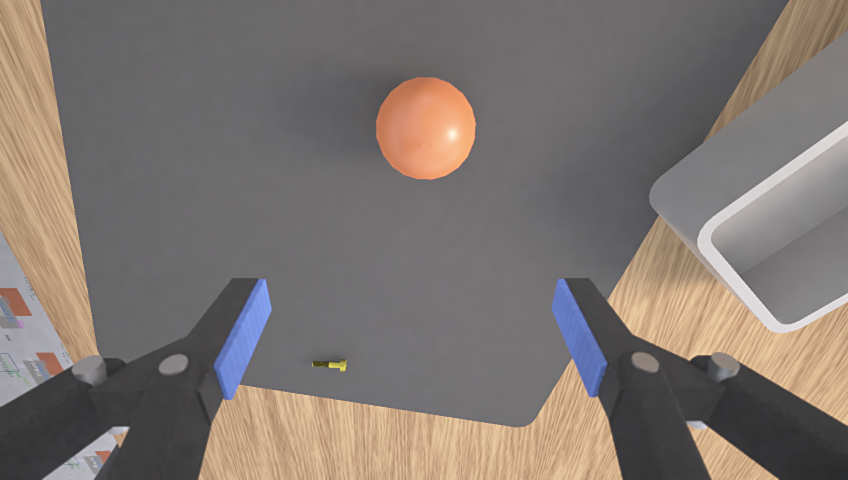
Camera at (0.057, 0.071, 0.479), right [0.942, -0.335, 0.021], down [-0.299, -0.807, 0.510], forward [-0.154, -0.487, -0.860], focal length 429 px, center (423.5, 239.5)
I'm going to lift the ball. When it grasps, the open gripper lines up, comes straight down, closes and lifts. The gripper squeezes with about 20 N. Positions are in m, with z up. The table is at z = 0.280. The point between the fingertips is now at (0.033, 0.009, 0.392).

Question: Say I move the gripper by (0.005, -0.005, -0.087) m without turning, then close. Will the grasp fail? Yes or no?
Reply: Yes

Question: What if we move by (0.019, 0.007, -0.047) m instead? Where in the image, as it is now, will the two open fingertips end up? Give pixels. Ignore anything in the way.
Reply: (352, 175) and (568, 176)

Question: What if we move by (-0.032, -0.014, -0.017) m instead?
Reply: (217, 323) and (447, 322)

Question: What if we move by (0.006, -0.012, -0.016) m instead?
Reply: (324, 284) and (566, 284)

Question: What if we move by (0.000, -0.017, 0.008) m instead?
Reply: (293, 361) and (574, 359)

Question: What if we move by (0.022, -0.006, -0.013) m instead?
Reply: (365, 257) and (623, 257)

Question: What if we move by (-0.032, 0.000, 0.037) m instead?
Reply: (59, 463) and (441, 459)

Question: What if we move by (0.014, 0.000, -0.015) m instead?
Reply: (329, 246) and (587, 246)
